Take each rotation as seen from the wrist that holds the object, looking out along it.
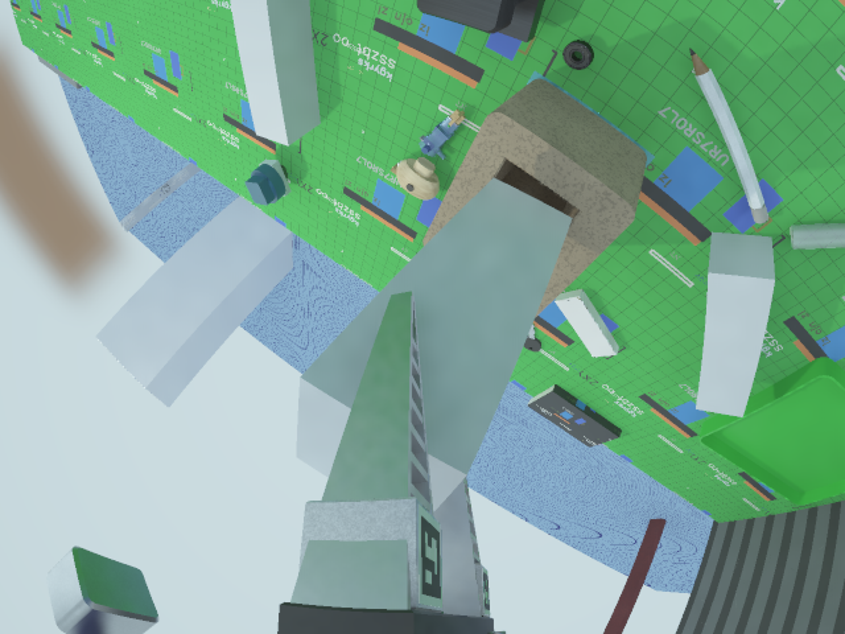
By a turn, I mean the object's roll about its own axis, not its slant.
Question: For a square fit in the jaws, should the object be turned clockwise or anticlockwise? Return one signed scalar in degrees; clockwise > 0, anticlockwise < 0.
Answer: -25.6

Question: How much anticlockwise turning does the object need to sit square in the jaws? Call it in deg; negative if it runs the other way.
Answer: 25.6
